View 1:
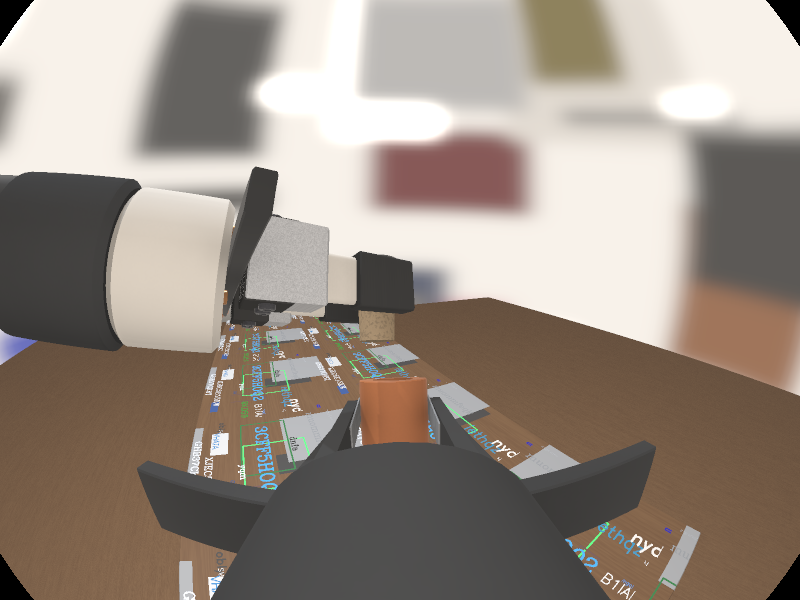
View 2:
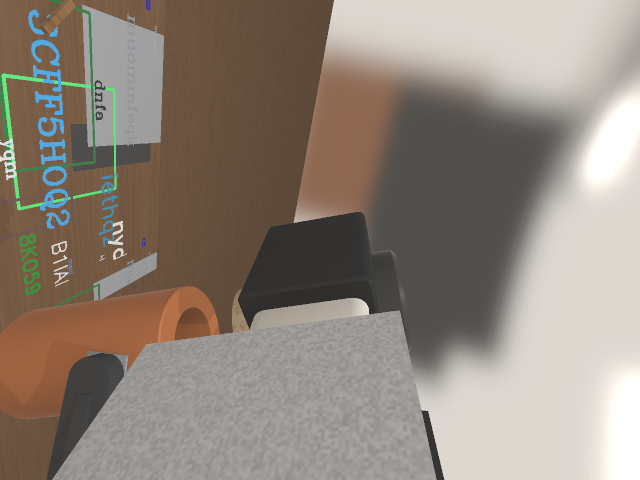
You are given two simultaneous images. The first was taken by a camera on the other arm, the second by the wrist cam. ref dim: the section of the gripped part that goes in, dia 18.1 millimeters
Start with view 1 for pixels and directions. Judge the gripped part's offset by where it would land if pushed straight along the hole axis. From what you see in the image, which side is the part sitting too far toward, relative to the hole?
The left
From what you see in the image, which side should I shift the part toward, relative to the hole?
The right
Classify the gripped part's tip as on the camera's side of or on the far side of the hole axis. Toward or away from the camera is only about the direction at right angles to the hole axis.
Far side
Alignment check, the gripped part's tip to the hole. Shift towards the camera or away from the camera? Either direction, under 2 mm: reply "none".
Towards
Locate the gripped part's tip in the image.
(377, 341)
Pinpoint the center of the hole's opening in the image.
(392, 379)
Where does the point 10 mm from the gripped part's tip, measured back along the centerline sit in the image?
(376, 320)
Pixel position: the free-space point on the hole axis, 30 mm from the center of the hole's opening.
(390, 315)
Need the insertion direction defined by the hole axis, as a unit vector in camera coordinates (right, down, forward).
[0.04, 0.98, -0.21]
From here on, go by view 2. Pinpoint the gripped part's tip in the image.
(245, 321)
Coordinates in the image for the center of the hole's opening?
(194, 341)
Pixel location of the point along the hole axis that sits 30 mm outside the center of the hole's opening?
(297, 327)
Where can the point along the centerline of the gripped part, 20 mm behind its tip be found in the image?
(321, 311)
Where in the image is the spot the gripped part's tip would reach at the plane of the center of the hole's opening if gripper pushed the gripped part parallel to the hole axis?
(179, 330)
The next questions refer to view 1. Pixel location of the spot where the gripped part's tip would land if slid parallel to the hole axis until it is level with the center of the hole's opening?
(378, 379)
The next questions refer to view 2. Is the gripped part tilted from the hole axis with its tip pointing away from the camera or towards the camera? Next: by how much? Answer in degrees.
1 degree towards
